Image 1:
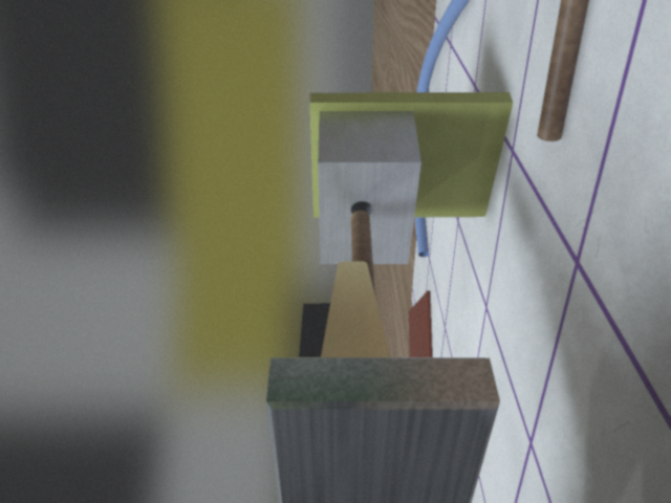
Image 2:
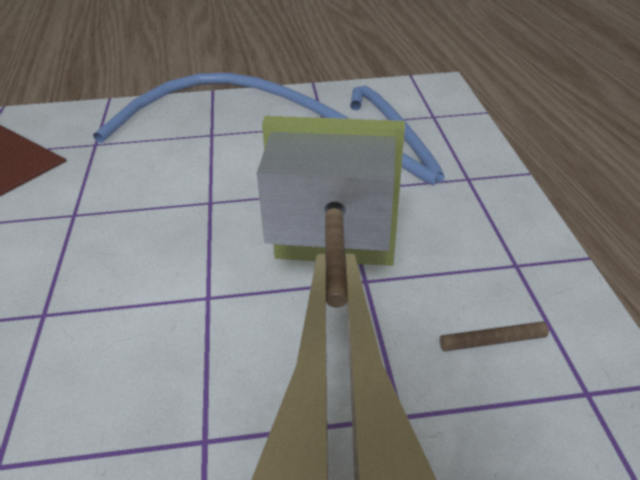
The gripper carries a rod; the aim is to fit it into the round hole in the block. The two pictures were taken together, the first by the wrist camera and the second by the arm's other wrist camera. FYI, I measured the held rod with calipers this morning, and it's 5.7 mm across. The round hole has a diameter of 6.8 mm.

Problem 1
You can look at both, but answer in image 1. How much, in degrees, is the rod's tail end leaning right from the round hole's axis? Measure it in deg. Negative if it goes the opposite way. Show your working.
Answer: Tip at [360, 217]
10 mm back along its center line: [361, 239]
If it were straight, that would be at [361, 242]
The difference has a component of 0.2 px right
At about 3.57 px/mm, that's 0.2 / 3.57 = 0.1 mm
Its tail end leans asin(0.1 / 10) = 1° that way, so its tip points left
=> 1
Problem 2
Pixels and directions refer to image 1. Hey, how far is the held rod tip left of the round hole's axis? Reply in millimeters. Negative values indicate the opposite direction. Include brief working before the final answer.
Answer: Tip at [360, 217], round hole at [361, 209]
Gap along the axis ≈ 3.4 mm
Pushed straight in, it lands at [359, 209]
Its miss has a component of 2.0 px left
Scale that way ≈ 3.38 px/mm
Offset = 2.0 / 3.38 = 0.6 mm
=> 0.6
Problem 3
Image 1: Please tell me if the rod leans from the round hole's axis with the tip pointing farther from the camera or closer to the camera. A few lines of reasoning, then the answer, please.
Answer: Tip at [360, 217]
10 mm back along its center line: [361, 239]
If it were straight, that would be at [361, 242]
The difference has a component of 2.8 px closer to the camera
At about 2.47 px/mm, that's 2.8 / 2.47 = 1.1 mm
Its tail end leans asin(1.1 / 10) = 6° that way, so its tip points farther from the camera
=> Farther
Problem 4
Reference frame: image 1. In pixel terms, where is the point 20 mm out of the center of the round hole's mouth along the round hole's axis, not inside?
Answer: [364, 259]
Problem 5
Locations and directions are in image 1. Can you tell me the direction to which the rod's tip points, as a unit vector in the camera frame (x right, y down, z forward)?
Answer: [0.00, -0.65, 0.76]
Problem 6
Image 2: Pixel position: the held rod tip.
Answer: [334, 215]
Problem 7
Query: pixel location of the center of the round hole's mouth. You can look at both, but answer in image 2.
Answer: [335, 210]
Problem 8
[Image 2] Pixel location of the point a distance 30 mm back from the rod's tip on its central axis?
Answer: [336, 283]
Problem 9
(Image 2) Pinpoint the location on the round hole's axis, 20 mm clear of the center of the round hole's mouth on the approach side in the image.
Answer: [328, 252]
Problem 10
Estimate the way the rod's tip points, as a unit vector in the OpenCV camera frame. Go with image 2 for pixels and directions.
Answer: [0.00, -0.65, 0.76]
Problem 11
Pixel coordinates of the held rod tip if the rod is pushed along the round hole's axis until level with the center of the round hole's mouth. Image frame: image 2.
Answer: [335, 208]
